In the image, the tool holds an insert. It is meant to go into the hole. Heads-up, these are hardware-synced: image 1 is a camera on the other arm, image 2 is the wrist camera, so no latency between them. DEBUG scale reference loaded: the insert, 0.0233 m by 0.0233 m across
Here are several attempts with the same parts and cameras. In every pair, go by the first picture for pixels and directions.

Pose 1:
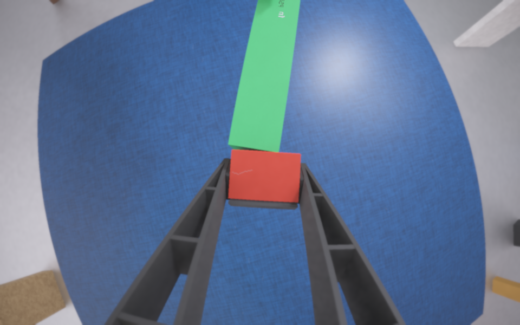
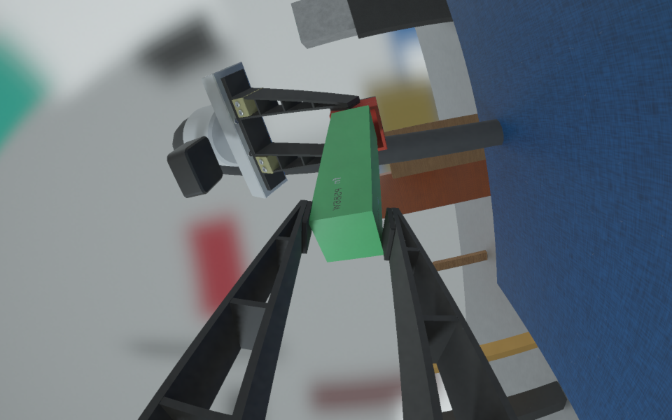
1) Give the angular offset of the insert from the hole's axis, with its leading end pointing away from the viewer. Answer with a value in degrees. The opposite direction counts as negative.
2
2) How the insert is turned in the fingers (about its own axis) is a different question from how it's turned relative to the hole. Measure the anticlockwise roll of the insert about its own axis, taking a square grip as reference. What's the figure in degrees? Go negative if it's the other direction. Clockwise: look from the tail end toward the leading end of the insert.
19

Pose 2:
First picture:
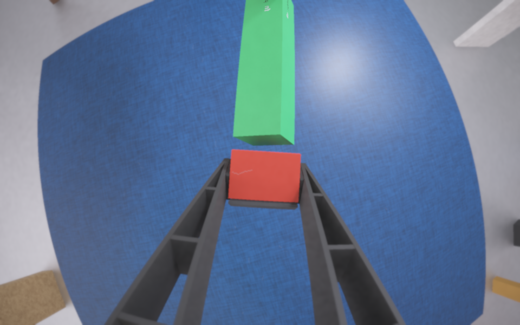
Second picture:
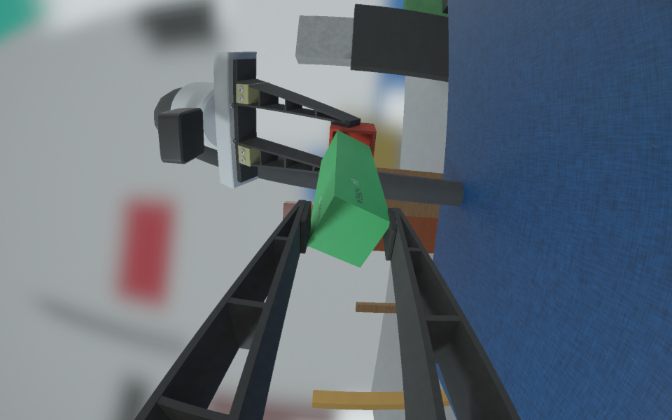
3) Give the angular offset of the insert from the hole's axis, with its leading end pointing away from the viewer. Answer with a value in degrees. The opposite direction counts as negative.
-2
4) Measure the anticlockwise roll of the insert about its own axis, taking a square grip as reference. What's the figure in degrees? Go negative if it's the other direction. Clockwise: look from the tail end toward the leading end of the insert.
-23
